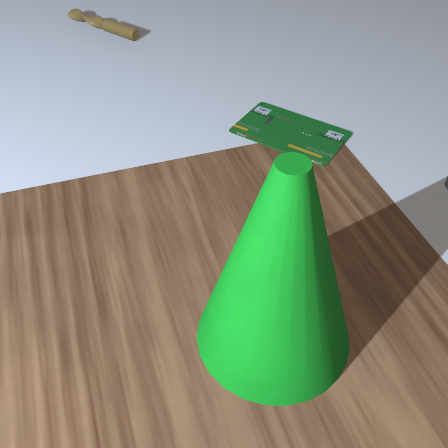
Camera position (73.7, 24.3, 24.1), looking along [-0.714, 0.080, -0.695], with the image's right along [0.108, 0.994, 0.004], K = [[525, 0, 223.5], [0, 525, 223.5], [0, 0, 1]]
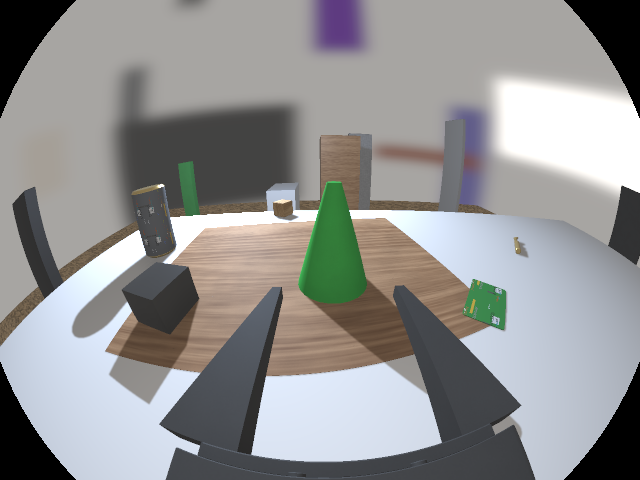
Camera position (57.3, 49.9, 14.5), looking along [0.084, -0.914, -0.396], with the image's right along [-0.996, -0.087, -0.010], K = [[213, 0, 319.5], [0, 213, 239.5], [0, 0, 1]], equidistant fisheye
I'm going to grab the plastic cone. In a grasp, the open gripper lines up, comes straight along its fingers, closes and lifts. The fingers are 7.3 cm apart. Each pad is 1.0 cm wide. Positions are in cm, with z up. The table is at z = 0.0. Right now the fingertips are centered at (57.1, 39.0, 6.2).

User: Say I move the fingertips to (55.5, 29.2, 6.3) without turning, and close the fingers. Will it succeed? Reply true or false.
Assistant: false

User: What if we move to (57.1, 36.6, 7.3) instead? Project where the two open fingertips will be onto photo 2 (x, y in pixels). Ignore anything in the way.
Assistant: (289, 259) and (389, 258)

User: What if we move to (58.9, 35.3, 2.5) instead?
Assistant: (277, 298) and (359, 298)
